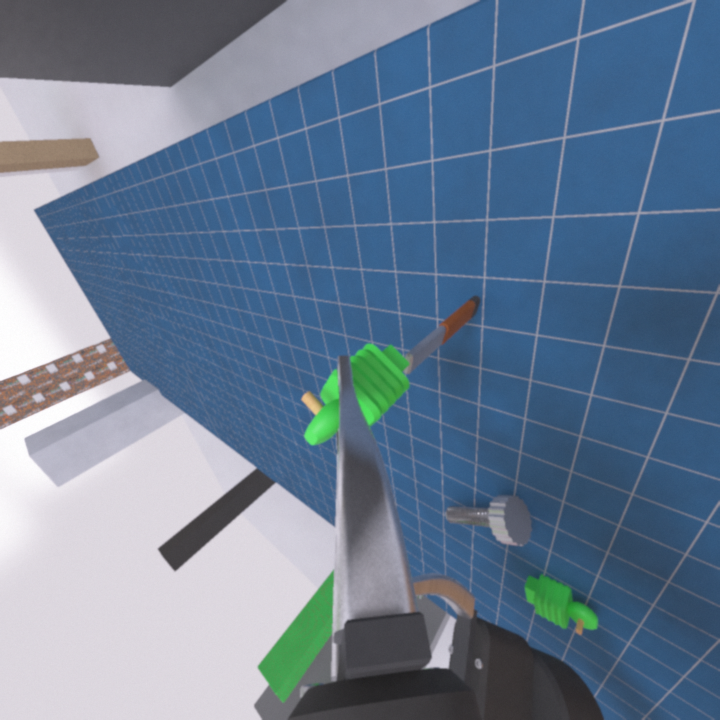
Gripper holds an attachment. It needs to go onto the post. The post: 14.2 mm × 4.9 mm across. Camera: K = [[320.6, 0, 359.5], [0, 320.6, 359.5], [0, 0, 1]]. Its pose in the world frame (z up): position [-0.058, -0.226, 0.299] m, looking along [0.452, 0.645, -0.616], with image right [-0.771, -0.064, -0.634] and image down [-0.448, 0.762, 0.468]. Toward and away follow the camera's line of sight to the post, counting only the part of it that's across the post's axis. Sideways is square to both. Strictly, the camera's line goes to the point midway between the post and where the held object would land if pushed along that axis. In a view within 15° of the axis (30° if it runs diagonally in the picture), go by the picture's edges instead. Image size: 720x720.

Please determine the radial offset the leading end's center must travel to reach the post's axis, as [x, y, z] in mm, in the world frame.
[-2.4, 7.0, 0.0]

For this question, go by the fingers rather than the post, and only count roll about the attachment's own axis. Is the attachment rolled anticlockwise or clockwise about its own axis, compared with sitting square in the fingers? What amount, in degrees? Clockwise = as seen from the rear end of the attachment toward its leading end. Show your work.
Across its leading end, its midline runs from [381, 355] to [400, 374]
Square in the fingers, that would run from [380, 358] to [401, 370]
So it's rolled about 25° clockwise
Answer: 25 deg clockwise

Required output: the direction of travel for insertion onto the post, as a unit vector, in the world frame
[0.00, 0.00, -1.00]

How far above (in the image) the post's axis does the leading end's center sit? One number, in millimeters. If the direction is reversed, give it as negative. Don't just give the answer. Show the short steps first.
Leading end at [390, 364], post at [406, 364]
Gap along the axis ≈ 12.8 mm
Pushed straight on, it lands at [404, 352]
Its miss has a component of 10.4 px toward the top of the picture
Scale that way ≈ 1.9 px/mm
Offset = 10.4 / 1.9 = 5.5 mm
Answer: 5.5

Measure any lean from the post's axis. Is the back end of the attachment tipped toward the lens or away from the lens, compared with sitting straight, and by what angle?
Away from the lens, 4°

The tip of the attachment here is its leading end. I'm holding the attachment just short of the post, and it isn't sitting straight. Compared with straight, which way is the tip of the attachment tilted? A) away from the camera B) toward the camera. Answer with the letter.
B

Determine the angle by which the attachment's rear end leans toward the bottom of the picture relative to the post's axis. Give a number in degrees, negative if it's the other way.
2

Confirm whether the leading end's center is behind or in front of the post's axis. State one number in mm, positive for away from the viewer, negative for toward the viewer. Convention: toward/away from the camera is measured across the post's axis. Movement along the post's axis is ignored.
-5.0

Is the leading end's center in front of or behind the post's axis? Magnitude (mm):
5.0 mm in front

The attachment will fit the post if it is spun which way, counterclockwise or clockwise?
counterclockwise

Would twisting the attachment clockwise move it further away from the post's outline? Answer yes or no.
Yes
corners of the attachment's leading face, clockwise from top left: [390, 343], [410, 363], [390, 383], [373, 365]
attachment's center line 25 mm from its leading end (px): [358, 393]
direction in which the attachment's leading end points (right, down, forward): [0.64, -0.53, 0.56]
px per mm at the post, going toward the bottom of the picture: 1.9
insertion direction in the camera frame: [0.63, -0.47, 0.62]
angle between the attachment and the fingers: 45 deg
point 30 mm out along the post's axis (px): [372, 395]
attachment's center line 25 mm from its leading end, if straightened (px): [358, 390]
